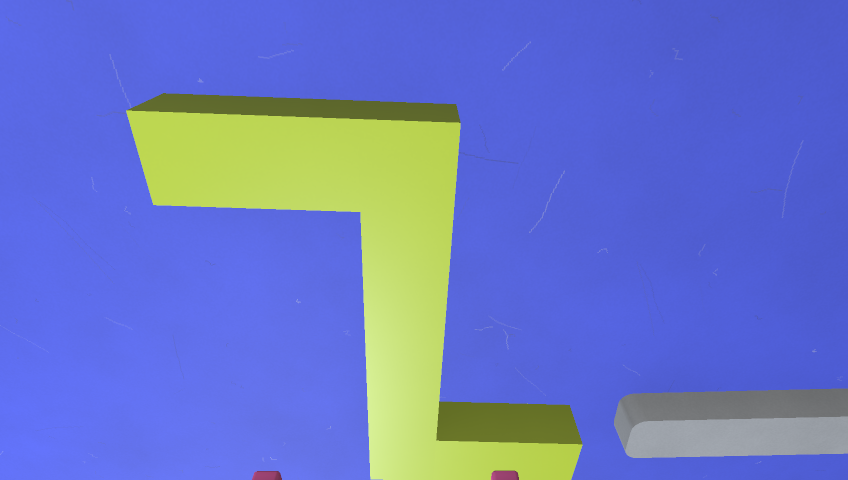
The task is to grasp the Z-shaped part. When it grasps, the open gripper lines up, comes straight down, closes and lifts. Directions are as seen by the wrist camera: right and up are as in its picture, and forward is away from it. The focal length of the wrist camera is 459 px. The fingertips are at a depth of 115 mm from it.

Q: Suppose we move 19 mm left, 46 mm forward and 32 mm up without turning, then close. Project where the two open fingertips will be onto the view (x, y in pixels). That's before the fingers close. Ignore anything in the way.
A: (269, 319) and (417, 319)

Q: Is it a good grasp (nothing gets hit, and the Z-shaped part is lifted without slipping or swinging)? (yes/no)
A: no
